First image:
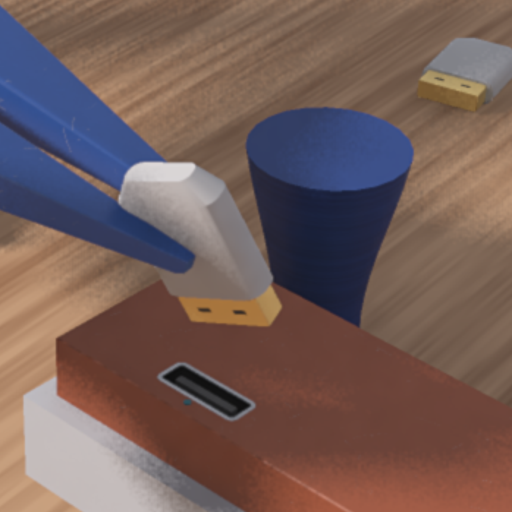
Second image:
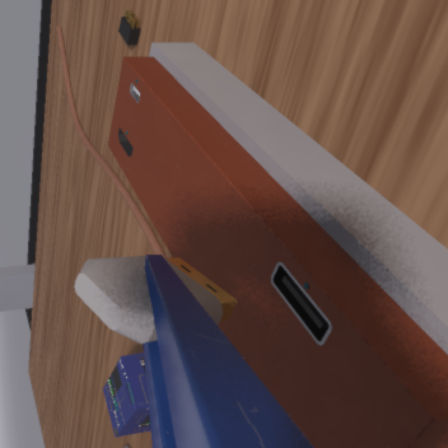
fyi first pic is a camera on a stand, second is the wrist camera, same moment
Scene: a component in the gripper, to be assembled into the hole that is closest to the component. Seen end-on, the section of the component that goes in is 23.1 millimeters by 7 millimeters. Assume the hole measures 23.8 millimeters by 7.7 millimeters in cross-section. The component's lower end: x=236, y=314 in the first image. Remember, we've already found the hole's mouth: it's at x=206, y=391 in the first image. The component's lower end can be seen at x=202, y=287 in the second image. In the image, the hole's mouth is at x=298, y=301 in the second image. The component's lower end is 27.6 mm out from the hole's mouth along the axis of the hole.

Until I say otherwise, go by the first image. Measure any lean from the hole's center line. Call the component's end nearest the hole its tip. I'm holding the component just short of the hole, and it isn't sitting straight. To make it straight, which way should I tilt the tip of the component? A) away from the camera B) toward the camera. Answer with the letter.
B
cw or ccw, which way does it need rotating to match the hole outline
cw
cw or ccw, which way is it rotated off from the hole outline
ccw
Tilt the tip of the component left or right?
Left
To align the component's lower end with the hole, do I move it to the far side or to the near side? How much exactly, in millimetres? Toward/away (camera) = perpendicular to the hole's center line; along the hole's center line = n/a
Far side, 6.3 mm
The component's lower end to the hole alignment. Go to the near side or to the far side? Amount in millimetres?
Far side, 6.3 mm
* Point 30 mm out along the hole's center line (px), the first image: x=209, y=289
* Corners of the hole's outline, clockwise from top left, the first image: x=160, y=377, x=181, y=364, x=253, y=405, x=231, y=419
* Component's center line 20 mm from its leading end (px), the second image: x=158, y=292
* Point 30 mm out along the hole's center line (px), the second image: x=209, y=313
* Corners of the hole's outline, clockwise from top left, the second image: x=280, y=263, x=330, y=325, x=319, y=343, x=272, y=280
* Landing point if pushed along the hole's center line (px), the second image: x=282, y=277
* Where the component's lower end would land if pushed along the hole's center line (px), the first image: x=231, y=407
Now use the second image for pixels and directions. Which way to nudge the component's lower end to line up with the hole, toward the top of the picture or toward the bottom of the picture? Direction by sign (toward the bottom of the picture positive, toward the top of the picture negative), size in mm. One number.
+7.4
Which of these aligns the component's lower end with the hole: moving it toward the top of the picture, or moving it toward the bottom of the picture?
Down
